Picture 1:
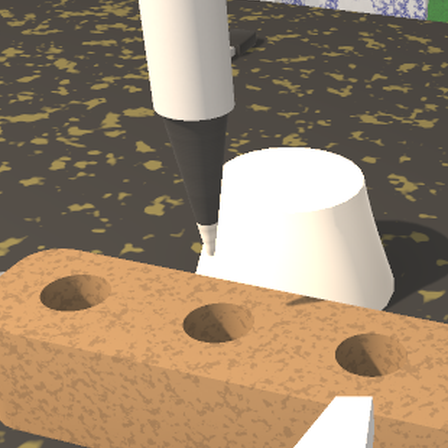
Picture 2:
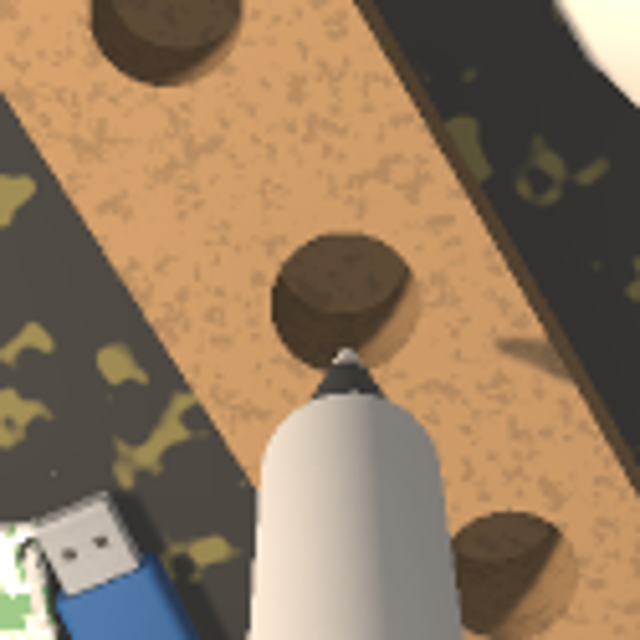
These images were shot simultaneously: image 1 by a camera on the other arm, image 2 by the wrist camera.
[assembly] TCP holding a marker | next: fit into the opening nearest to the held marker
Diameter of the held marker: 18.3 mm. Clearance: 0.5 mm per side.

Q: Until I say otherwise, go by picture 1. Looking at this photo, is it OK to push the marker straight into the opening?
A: Yes. It's lined up and straight, so push it straight in.
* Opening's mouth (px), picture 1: [218, 322]
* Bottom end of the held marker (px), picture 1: [211, 254]
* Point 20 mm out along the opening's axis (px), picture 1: [211, 259]
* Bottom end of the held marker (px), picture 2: [346, 356]
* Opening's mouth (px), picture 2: [345, 304]
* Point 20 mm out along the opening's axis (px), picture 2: [346, 352]
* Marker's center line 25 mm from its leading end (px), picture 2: [349, 427]
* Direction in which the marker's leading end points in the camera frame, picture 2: [0.00, -0.43, 0.90]
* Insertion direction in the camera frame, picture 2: [0.00, -0.43, 0.90]
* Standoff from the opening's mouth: 22 mm
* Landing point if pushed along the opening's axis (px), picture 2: [345, 304]
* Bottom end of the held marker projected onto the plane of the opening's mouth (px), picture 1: [218, 322]
